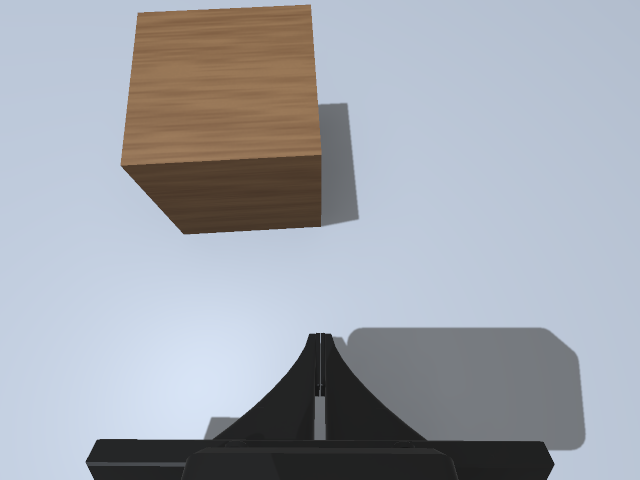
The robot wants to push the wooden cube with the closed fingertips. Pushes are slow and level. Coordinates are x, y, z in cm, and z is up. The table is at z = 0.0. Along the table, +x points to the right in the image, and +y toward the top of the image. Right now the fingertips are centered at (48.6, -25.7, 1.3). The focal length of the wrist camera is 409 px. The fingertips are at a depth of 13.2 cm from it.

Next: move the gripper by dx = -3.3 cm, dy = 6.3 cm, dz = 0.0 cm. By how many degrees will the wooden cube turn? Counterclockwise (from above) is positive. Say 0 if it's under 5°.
-12
